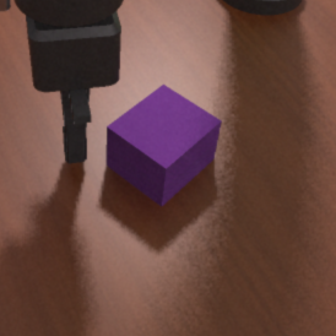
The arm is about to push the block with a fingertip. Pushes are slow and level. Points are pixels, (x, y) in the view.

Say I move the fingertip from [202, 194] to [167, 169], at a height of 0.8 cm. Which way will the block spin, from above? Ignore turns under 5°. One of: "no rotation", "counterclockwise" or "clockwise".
clockwise
